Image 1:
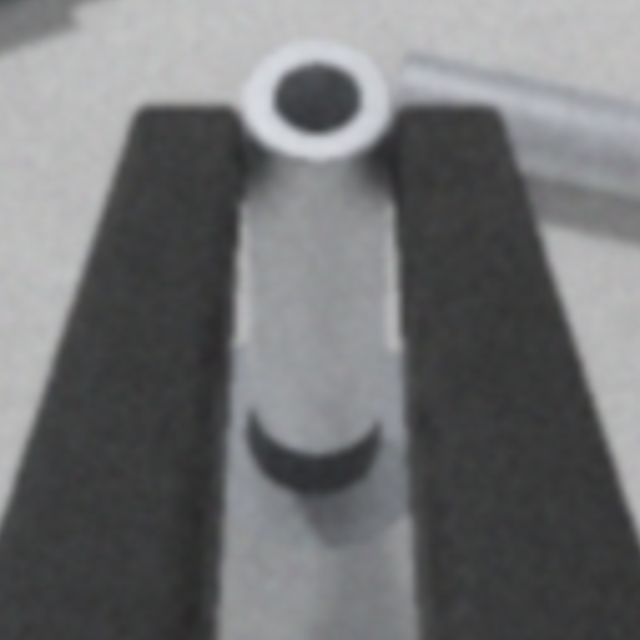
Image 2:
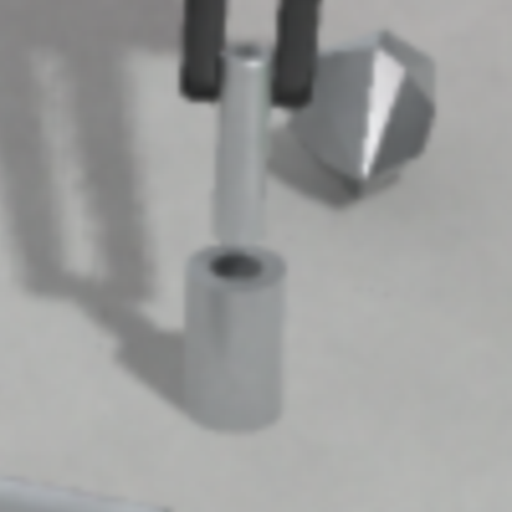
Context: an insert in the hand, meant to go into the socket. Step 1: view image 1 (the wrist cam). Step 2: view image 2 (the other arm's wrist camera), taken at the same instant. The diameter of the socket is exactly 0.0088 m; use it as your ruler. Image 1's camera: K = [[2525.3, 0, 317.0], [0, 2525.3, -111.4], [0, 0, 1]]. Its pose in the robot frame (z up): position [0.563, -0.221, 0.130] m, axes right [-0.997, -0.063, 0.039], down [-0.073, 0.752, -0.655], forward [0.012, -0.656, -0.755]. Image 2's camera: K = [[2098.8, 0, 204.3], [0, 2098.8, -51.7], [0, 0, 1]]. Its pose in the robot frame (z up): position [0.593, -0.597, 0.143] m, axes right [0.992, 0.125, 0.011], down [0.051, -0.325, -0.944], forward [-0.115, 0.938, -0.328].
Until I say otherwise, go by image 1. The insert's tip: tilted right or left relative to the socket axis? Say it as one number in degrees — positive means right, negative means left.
+2.2
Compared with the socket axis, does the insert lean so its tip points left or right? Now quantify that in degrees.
right, 2.2 deg
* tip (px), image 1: [317, 393]
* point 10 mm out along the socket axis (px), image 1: [320, 352]
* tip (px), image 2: [236, 234]
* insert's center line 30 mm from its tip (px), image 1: [317, 109]
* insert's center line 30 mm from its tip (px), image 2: [247, 58]
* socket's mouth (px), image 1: [314, 433]
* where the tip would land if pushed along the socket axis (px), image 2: [236, 265]
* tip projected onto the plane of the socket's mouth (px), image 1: [314, 437]
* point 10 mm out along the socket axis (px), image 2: [237, 209]
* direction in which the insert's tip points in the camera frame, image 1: [0.00, 0.65, 0.76]
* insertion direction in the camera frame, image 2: [-0.01, 0.94, 0.33]
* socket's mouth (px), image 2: [236, 266]
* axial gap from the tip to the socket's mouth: 5.6 mm
